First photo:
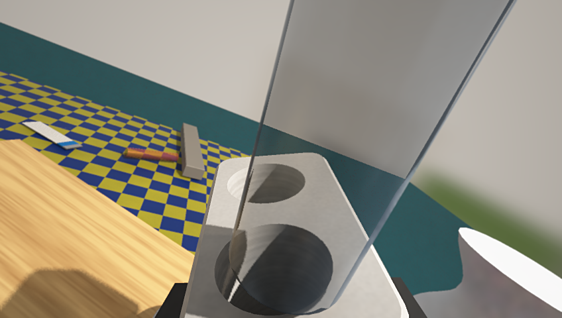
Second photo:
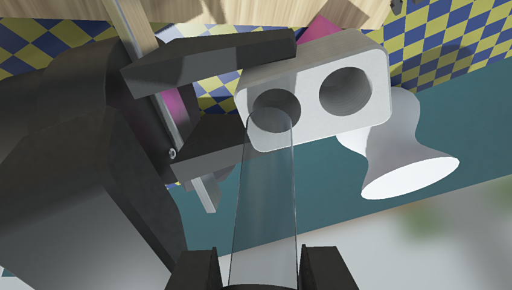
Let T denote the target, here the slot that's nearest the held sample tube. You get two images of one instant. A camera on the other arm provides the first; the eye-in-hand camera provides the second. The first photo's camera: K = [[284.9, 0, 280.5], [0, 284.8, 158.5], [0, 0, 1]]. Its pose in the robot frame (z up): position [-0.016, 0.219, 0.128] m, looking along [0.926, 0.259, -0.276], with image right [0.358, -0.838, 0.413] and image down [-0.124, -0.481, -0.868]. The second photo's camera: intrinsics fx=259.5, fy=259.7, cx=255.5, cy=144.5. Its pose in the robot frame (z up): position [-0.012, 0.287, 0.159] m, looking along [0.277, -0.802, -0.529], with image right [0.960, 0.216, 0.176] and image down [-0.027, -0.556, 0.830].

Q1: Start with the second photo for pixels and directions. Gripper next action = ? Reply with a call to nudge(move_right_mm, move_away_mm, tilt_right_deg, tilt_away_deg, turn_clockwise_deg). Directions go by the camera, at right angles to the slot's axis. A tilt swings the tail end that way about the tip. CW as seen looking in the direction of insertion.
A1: nudge(2.5, -2.5, 0, -18, 0)
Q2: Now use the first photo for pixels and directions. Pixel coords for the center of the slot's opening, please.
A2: (273, 261)
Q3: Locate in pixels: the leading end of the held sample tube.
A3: (286, 261)
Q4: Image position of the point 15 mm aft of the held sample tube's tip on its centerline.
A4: (325, 165)
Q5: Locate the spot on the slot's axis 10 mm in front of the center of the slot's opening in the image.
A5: (269, 203)
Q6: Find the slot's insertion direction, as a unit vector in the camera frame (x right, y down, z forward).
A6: [0.04, 0.90, 0.44]
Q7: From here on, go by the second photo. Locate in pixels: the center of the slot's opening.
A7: (276, 111)
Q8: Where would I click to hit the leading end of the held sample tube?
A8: (269, 122)
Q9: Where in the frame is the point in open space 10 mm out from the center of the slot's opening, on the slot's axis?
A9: (276, 126)
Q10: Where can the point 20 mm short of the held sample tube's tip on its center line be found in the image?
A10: (267, 172)
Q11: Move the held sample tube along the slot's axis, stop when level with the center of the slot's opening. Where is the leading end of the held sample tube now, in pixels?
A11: (269, 118)
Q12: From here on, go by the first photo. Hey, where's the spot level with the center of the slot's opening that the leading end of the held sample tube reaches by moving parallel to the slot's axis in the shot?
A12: (287, 277)
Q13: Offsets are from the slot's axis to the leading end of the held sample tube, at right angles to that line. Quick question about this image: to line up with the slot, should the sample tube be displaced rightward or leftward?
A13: It should be displaced leftward.
